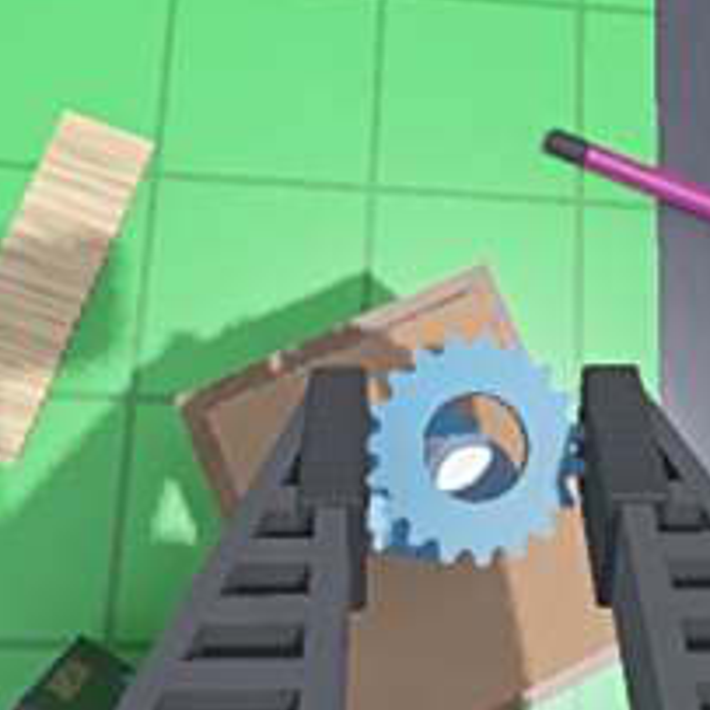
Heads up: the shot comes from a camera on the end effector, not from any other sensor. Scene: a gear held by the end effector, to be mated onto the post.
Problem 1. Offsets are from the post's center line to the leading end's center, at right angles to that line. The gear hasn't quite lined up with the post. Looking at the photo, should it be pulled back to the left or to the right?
It should be pulled back to the right.

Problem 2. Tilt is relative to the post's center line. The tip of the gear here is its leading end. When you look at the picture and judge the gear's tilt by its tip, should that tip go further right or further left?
The tip should go further left.

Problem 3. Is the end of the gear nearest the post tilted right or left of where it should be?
right

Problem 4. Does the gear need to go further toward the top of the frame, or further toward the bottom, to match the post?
Further toward the bottom

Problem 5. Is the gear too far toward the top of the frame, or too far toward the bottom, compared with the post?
Too far toward the top
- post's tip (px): (473, 485)
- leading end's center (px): (472, 446)
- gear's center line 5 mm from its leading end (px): (474, 446)
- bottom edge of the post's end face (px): (474, 522)
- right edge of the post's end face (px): (508, 484)
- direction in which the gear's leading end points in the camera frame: [-0.03, 0.27, 0.96]
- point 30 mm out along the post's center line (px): (520, 491)

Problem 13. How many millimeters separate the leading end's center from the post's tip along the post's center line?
Can't tell exactly when looking along the axis: roughly 0 to 10 mm. A side view would settle it.
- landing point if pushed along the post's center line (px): (466, 446)
